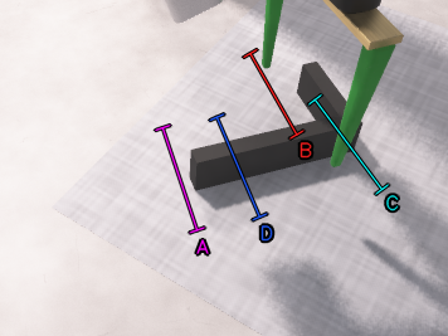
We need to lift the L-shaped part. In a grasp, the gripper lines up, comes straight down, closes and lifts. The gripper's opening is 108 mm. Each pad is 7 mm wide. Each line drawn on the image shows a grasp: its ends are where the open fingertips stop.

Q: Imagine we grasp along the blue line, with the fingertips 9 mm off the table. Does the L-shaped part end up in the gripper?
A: Yes.
